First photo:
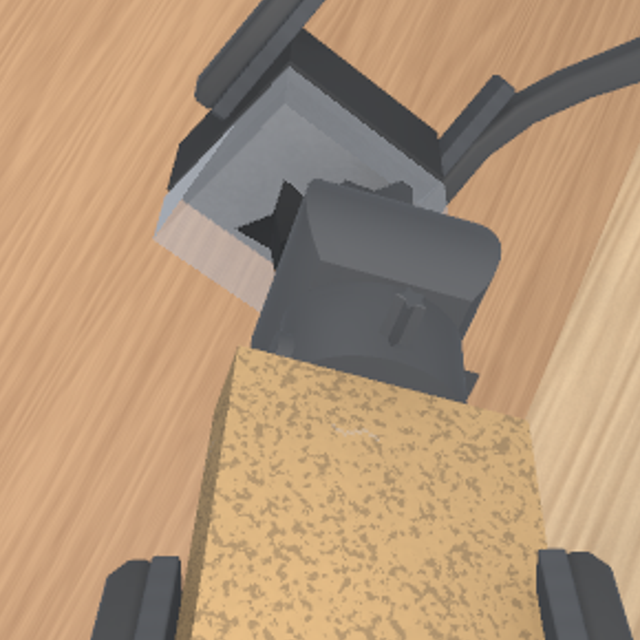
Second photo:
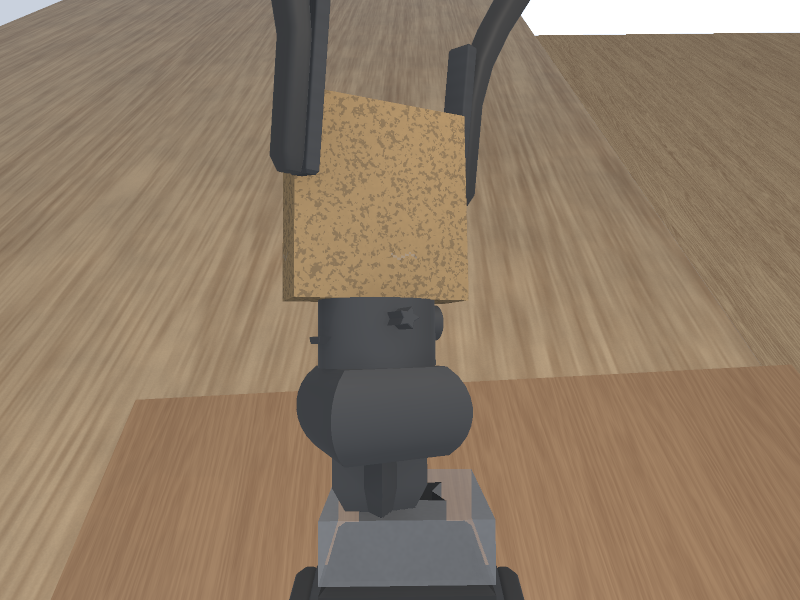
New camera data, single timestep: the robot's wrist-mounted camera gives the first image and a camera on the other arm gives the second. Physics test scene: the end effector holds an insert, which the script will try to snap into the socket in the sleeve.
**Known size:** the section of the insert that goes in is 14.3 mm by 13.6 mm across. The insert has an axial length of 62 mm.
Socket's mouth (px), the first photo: (300, 233)
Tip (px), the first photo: (373, 211)
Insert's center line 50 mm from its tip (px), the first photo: (368, 593)
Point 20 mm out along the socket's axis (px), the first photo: (292, 347)
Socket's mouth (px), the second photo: (405, 491)
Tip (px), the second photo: (379, 505)
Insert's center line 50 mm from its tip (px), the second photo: (376, 187)
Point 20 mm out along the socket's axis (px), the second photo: (405, 373)
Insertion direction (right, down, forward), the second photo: [0.00, 1.00, -0.04]
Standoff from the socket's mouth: 0.7 mm
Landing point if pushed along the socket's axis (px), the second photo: (379, 510)
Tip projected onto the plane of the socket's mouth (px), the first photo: (373, 208)

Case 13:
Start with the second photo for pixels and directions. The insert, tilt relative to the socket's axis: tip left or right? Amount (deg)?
0°

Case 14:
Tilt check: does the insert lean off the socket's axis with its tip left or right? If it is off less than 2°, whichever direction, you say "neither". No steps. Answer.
neither

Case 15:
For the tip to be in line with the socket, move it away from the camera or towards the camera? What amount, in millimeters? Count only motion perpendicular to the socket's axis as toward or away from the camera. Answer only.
Away, 8.5 mm

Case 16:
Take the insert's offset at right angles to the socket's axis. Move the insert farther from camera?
Yes

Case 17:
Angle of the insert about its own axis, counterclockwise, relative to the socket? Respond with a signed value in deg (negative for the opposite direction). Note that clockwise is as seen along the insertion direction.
23

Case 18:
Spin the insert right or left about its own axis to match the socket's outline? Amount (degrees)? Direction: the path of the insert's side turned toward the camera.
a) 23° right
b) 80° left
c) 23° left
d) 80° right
c

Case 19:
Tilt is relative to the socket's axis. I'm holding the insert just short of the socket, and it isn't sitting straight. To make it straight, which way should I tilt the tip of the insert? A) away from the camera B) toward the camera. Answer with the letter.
A

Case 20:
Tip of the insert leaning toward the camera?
Yes

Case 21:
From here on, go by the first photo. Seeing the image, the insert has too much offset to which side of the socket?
The right

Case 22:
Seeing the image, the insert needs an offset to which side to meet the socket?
The left
